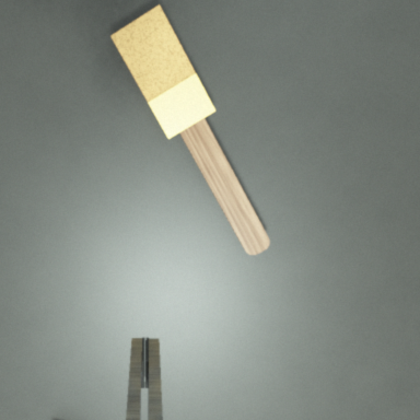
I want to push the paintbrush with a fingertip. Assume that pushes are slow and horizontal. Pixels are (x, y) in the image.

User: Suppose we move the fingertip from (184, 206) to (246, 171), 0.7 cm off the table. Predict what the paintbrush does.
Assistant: It slides, and turns counterclockwise by about 20° (seen from above).
